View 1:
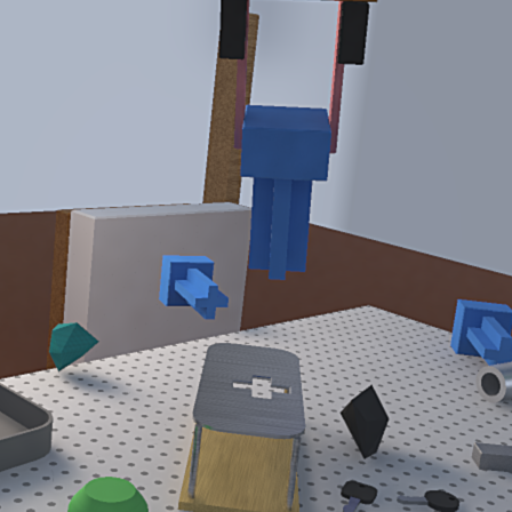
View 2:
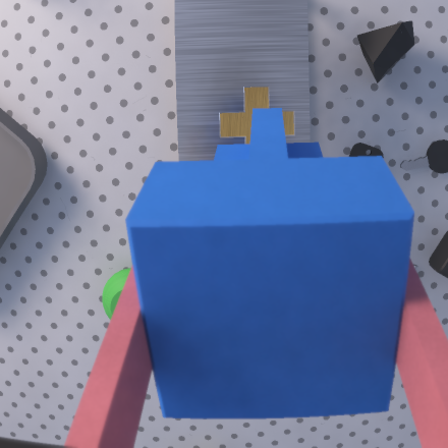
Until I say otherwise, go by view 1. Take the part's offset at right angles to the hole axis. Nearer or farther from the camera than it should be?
nearer

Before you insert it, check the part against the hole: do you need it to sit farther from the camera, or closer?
Farther

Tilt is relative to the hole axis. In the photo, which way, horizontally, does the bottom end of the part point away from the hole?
Right

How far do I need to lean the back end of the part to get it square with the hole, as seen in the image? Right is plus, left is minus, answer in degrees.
3°

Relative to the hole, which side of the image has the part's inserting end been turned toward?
Right

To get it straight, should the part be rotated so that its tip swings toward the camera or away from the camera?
Toward the camera

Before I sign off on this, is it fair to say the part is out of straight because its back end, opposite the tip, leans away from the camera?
No

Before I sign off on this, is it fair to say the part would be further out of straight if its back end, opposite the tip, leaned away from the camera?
No
